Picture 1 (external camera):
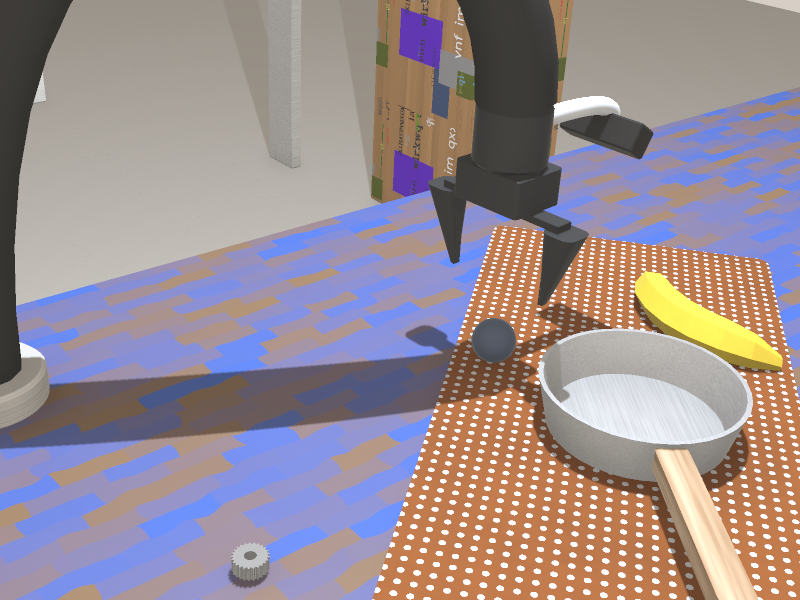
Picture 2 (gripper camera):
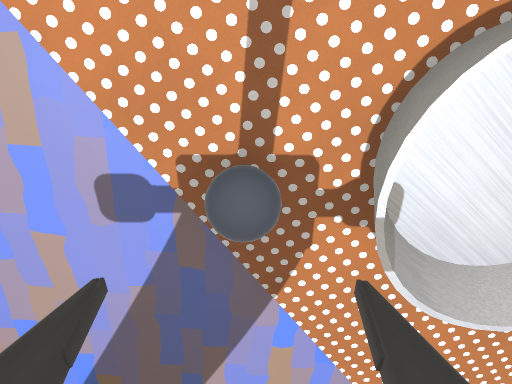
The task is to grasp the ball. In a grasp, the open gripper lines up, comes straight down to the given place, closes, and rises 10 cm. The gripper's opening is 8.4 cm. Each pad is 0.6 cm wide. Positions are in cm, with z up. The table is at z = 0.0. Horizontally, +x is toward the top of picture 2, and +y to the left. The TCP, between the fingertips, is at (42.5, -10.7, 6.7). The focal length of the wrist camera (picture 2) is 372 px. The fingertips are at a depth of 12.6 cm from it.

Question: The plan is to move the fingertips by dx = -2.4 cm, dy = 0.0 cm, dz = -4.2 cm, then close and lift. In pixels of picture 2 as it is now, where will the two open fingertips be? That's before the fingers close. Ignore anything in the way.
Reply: (149, 256) and (329, 257)

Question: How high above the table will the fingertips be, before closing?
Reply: 2.5 cm

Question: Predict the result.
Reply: The fingers miss it, and close on air.

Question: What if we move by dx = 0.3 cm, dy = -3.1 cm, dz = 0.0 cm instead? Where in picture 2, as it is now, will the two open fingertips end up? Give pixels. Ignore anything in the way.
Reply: (197, 278) and (450, 280)

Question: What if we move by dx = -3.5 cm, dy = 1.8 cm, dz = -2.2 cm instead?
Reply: (99, 305) and (291, 307)
